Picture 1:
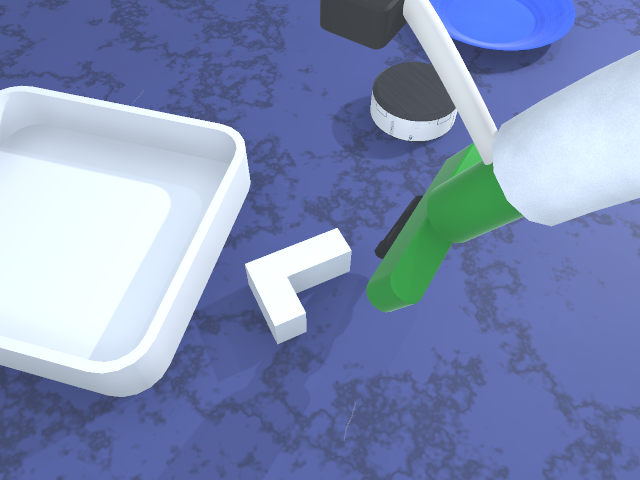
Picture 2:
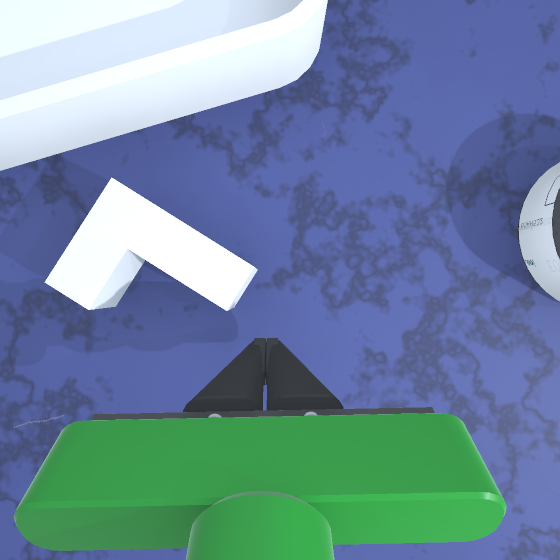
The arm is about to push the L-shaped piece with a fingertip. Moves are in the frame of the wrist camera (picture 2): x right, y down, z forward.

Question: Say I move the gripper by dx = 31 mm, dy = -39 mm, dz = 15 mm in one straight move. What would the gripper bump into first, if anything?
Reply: Nothing
